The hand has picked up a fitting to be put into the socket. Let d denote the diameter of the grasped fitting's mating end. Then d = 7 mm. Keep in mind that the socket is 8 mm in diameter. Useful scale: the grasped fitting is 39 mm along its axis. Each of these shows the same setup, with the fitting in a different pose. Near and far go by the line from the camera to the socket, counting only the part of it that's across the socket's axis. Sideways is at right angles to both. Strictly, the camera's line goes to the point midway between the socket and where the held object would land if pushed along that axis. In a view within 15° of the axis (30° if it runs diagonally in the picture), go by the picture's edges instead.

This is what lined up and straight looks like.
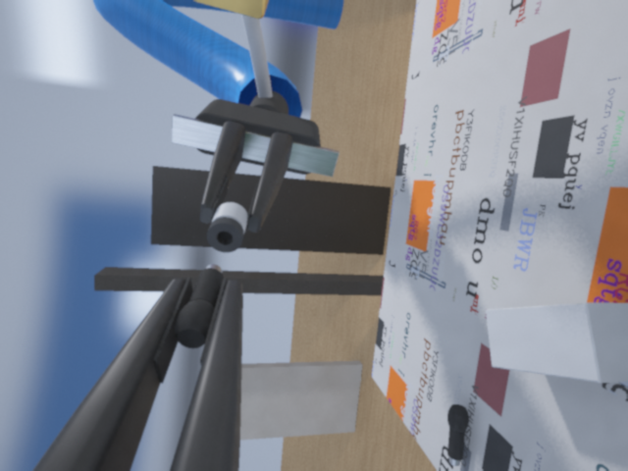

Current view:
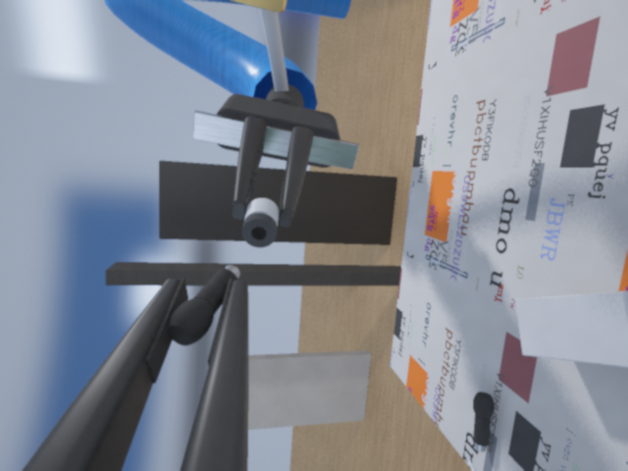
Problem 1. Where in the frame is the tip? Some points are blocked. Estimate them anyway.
(232, 271)

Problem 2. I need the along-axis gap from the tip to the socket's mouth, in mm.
30.5 mm

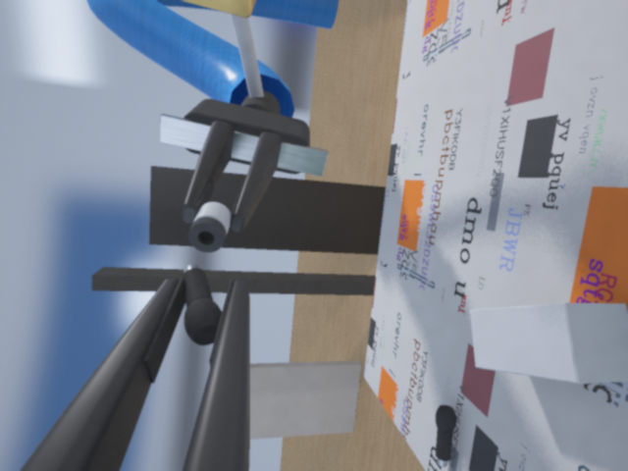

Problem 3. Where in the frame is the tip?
(192, 270)

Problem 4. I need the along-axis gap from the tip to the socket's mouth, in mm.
26.3 mm

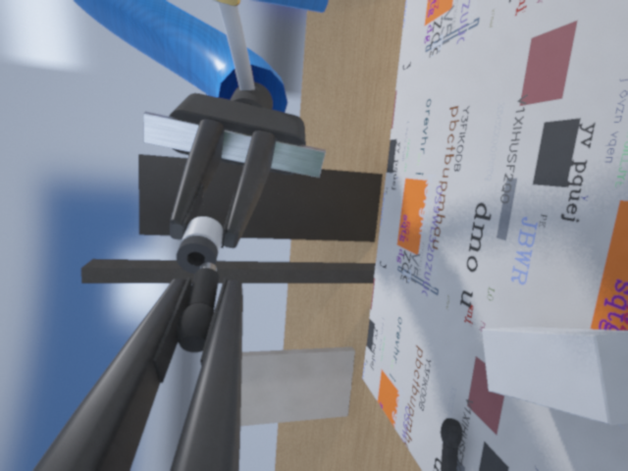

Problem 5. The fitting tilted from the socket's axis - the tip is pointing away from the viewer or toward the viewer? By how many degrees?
toward, 3°

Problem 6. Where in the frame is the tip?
(208, 268)

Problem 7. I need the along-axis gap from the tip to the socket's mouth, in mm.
6.4 mm

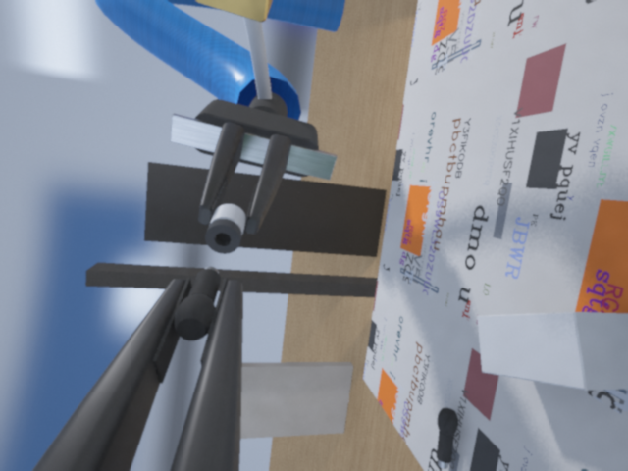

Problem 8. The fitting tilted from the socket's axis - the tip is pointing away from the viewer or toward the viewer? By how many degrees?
away, 9°

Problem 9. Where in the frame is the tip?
(210, 273)

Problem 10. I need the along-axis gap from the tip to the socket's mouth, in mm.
27.4 mm

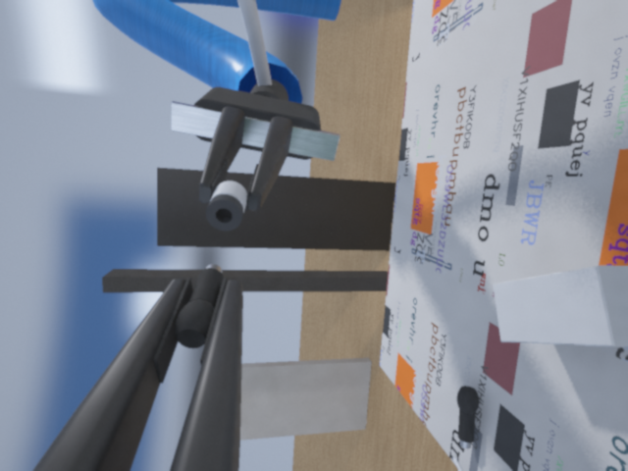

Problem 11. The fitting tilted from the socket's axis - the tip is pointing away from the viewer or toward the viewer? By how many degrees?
0°

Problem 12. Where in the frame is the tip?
(214, 270)

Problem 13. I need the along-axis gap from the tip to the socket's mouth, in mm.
29.5 mm

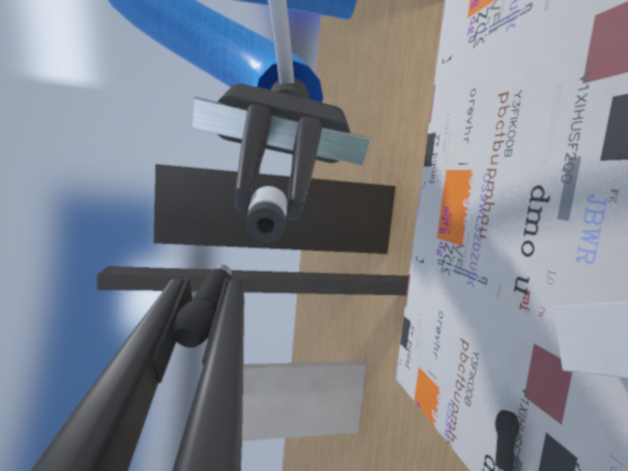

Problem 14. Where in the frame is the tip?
(224, 270)

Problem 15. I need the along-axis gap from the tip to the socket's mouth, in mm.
11.2 mm

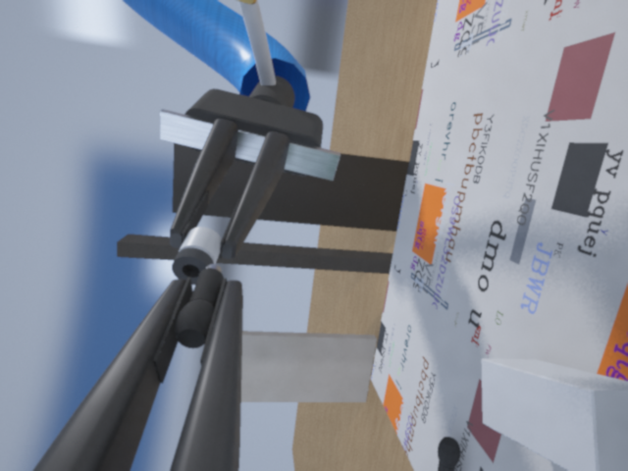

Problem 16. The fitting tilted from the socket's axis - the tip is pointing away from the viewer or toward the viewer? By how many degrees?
away, 6°

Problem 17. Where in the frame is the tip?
(214, 270)

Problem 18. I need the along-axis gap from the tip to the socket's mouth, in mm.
3.3 mm
